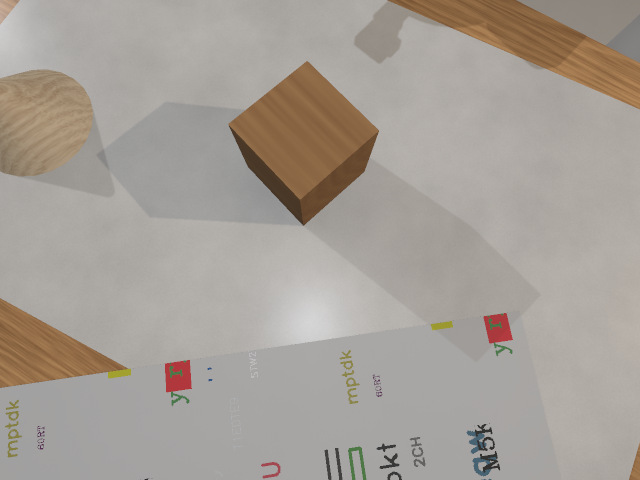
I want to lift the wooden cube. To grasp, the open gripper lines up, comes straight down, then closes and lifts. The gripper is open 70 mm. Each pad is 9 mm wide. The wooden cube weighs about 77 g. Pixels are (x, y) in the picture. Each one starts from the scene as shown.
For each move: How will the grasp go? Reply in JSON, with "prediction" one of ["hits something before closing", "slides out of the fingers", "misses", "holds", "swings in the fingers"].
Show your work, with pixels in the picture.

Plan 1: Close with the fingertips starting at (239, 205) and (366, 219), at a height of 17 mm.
Way in: clear.
The fingers overlap it by 33 mm from their tips.
They meet a corner or a slope.
That's too steep for friction to hold.
Answer: {"prediction": "slides out of the fingers"}

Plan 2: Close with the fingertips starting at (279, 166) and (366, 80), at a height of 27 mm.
Way in: a finger hits the wooden cube at (281, 155).
Answer: {"prediction": "hits something before closing"}

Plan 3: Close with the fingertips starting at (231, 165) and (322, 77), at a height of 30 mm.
Way in: clear.
The fingers overlap it by 21 mm from their tips.
Width at the pads: 50 mm
Once gripped, the pads press on it head-on.
Weight: about 77 g
Center of mass: (305, 151), 23 mm horizontally from the middle of where it's gripped
The pads can hold that.
Answer: {"prediction": "holds"}
